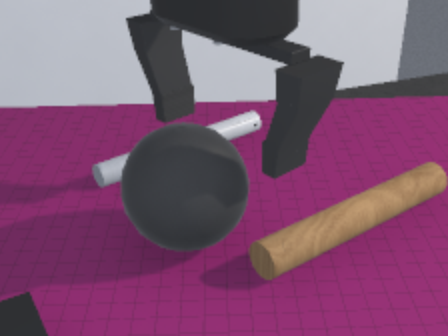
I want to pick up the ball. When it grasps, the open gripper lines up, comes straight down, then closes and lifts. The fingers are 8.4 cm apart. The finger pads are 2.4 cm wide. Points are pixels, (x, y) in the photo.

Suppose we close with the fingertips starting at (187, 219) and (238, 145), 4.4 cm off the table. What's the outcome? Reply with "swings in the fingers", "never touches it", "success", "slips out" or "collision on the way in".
success
